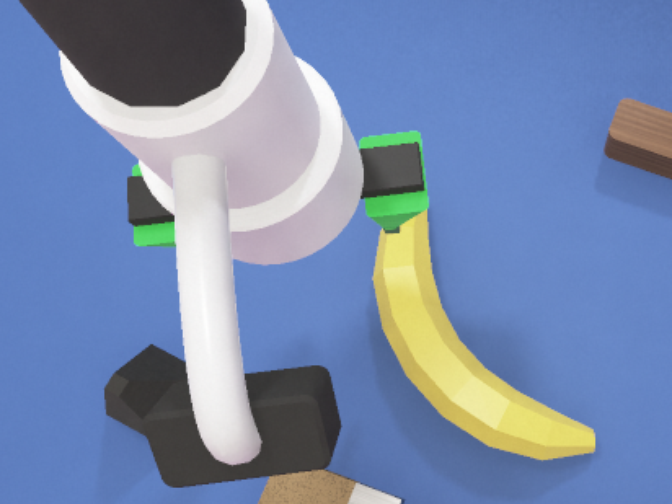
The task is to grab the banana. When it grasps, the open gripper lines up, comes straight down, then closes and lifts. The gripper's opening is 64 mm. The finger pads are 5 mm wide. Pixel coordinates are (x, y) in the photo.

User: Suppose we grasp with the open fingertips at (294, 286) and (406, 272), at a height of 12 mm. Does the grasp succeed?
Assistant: No
